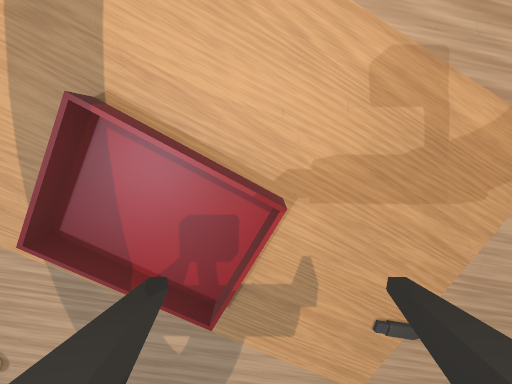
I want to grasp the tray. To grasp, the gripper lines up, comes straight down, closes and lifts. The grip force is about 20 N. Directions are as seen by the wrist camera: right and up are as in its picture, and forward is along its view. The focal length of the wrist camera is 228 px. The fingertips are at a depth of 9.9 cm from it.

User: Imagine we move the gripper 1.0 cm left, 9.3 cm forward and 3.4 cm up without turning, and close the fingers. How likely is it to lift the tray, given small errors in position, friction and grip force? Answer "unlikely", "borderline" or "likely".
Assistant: likely
